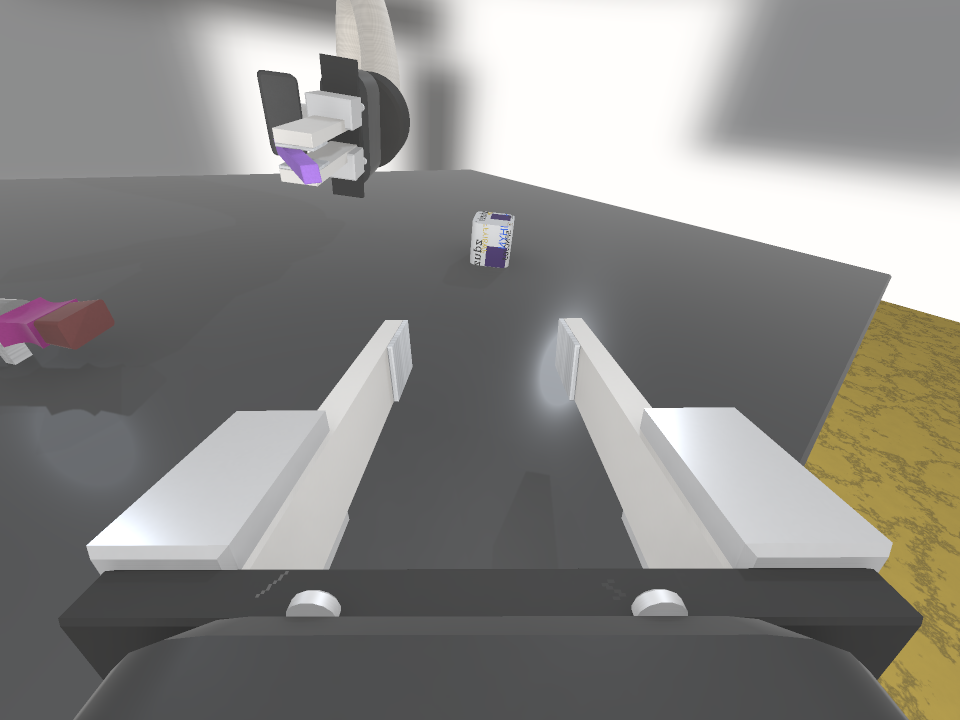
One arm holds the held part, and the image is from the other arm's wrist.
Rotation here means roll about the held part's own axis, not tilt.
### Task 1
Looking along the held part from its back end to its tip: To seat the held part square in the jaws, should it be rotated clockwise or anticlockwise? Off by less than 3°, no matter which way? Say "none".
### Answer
Anticlockwise
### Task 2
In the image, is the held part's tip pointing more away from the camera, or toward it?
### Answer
Toward
